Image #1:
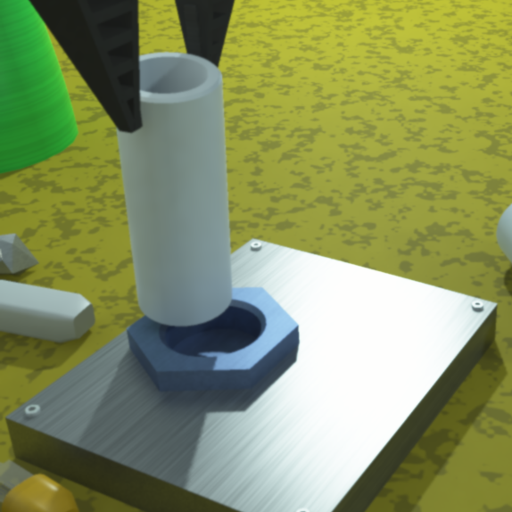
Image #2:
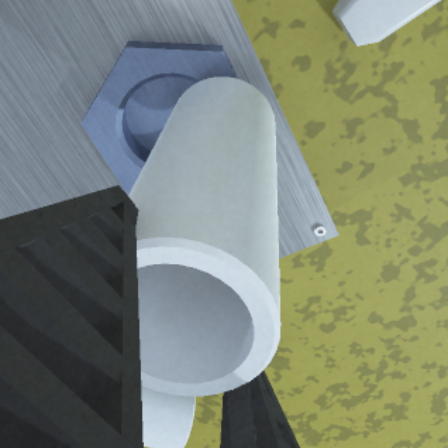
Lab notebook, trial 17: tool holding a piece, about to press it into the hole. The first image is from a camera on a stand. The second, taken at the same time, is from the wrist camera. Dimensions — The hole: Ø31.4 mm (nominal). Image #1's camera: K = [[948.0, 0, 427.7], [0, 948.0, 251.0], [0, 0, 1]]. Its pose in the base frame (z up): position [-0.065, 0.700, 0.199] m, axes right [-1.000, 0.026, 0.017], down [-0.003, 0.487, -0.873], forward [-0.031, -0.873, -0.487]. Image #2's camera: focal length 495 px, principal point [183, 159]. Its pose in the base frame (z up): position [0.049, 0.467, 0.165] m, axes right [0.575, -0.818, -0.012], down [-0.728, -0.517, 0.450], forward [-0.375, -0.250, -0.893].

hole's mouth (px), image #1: [213, 326]
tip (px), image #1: [185, 295]
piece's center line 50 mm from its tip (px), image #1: [174, 169]
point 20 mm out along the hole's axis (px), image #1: [207, 274]
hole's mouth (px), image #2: [171, 127]
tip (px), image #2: [222, 127]
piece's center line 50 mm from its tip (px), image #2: [202, 215]
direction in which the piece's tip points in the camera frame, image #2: [0.16, -0.42, 0.89]
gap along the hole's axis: 5 mm
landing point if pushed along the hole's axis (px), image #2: [221, 121]
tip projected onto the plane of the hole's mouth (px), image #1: [187, 307]
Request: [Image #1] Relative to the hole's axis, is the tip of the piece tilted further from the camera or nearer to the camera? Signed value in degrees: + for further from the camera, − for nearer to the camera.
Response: 8
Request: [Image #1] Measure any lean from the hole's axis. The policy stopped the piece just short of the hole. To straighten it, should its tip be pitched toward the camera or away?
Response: Its tip should be pitched toward the camera.
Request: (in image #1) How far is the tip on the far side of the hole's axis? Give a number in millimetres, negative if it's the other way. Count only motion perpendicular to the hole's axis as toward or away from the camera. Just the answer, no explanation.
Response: 14
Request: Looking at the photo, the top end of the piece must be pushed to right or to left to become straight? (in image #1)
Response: left
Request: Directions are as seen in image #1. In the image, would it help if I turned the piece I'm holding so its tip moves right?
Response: Yes
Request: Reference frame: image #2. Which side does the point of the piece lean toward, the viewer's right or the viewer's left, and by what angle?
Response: The viewer's right, 8°
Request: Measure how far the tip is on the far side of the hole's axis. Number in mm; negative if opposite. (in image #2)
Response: -2
